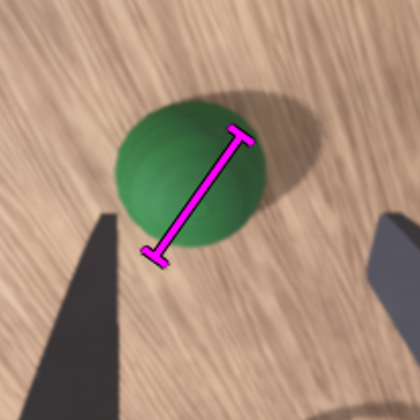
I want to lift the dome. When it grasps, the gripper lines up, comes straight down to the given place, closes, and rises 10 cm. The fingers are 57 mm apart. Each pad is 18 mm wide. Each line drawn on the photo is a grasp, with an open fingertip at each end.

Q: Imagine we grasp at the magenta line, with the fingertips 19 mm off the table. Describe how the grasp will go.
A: It slips out of the fingers as they lift.
